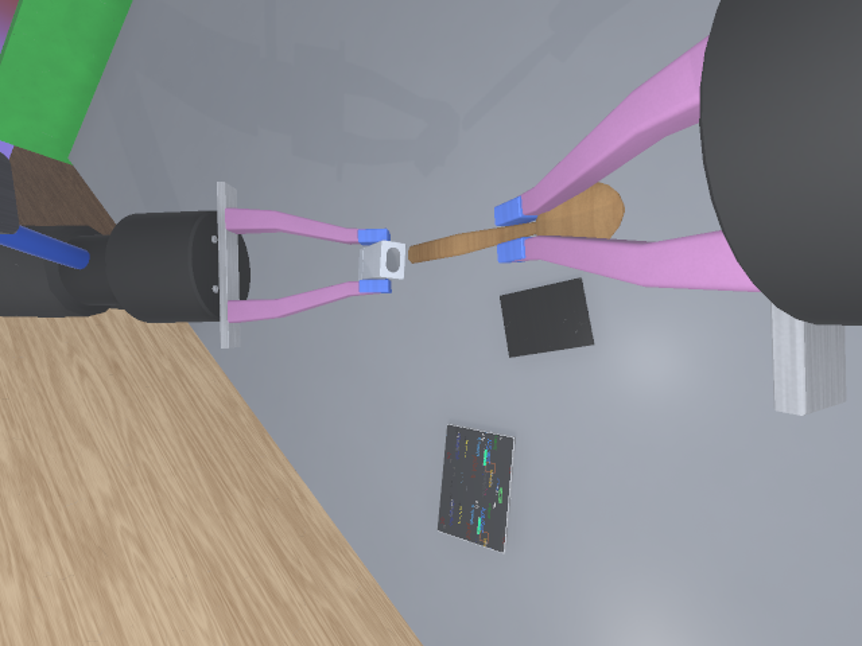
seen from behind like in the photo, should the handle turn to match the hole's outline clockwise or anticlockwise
clockwise
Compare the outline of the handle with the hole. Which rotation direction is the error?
Counterclockwise
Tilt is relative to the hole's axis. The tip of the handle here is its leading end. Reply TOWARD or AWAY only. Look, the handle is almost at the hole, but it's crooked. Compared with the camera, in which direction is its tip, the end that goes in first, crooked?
TOWARD
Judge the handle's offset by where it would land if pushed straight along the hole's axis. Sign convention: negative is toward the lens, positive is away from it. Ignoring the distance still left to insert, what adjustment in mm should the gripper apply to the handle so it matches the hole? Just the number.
-11.7
